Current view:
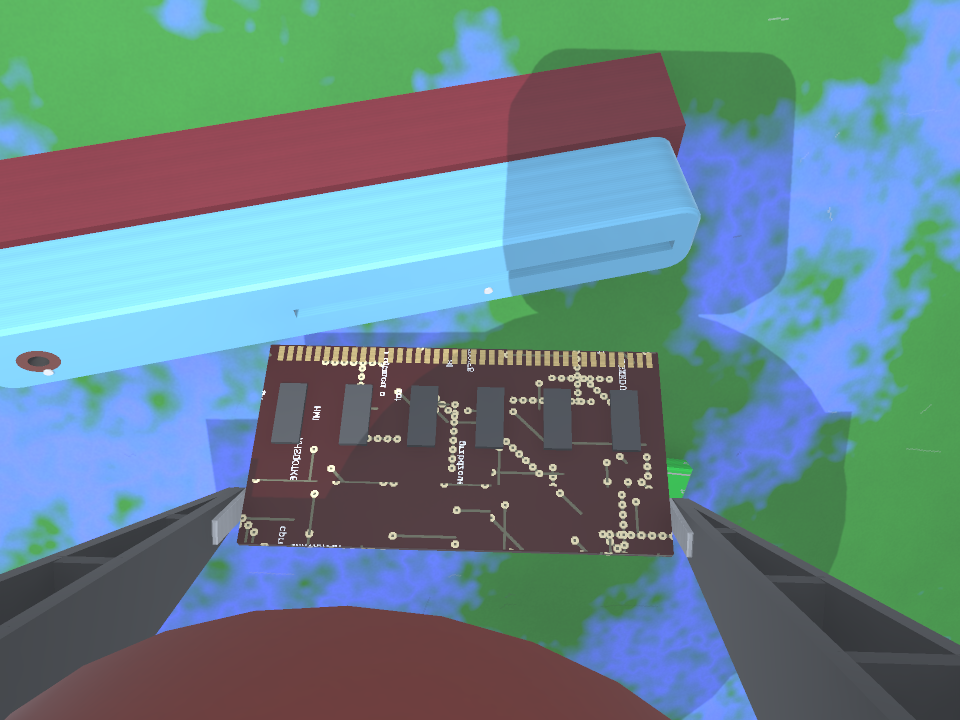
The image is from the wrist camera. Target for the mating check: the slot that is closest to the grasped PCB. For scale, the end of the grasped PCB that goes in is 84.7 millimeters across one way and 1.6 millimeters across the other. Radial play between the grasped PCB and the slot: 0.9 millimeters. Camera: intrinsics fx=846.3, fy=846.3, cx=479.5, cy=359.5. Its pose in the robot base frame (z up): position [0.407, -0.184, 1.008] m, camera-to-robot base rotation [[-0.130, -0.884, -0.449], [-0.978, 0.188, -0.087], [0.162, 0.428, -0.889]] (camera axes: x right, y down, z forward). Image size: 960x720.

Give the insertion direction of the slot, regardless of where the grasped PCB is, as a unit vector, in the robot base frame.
[0.57, 0.00, -0.82]
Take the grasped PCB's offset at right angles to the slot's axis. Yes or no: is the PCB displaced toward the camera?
No
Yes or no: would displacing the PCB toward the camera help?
Yes
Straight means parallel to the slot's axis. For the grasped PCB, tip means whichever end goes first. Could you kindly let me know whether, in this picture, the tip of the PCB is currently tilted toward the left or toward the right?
The tip is tilted toward the right.
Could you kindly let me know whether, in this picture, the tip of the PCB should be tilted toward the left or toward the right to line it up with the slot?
The tip should be tilted toward the left.
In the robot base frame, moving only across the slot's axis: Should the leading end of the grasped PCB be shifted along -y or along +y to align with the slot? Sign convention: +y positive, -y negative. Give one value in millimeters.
-8.7
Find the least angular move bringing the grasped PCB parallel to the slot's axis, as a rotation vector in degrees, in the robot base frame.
[11, 0, 8]
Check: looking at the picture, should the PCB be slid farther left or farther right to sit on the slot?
Farther right
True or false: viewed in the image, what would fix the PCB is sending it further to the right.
True
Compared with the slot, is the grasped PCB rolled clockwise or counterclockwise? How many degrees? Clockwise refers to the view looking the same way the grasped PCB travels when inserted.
0°
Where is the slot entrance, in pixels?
(488, 278)
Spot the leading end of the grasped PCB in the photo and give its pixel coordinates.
(463, 349)
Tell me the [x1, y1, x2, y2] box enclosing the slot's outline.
[294, 240, 673, 318]
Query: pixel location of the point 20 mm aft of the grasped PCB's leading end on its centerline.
(459, 433)
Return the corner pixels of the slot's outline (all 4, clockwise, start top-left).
(294, 309), (673, 240), (670, 249), (298, 318)
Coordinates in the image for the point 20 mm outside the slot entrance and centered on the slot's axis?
(507, 355)
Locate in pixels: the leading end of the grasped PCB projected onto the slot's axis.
(501, 331)
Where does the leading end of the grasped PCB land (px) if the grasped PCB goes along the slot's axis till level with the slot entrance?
(450, 297)
